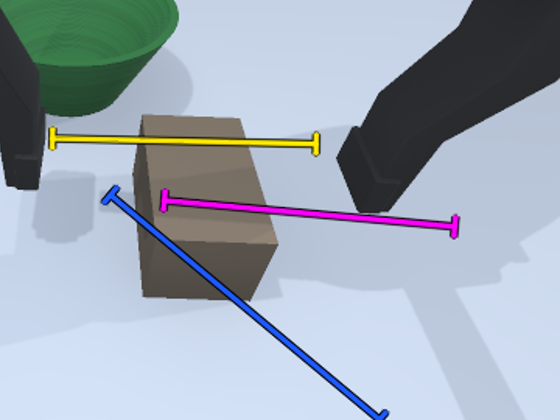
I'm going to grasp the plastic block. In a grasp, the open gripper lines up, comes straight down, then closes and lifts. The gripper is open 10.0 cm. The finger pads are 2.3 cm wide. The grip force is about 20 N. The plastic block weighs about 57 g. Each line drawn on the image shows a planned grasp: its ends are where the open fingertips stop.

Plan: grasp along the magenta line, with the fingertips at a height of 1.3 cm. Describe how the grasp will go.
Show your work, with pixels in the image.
Open fingertips: (164, 200) and (454, 226)
Way in: a finger hits the plastic block at (154, 191).
Answer: A finger hits the plastic block on the way in.
